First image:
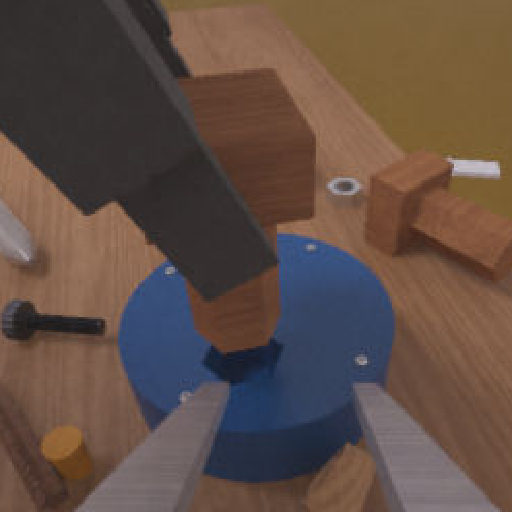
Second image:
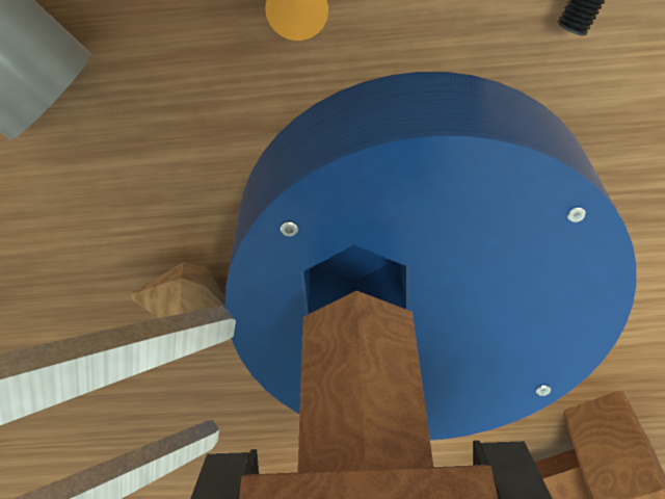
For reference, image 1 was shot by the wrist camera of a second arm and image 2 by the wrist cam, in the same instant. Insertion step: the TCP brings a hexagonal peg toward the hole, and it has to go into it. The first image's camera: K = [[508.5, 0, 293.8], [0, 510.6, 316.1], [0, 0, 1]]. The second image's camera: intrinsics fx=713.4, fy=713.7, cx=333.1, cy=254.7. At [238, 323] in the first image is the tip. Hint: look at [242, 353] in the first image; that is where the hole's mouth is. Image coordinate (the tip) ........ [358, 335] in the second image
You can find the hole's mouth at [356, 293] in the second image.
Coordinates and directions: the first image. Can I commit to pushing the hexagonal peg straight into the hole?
Yes. It's lined up and straight, so slide it straight in.
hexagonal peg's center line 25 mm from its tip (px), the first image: [231, 268]
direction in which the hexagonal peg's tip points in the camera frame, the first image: [0.02, 0.71, 0.71]
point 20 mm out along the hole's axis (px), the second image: [358, 347]
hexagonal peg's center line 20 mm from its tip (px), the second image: [361, 397]
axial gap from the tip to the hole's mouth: 15.7 mm
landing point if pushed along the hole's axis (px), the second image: [356, 293]
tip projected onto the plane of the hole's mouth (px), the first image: [242, 352]
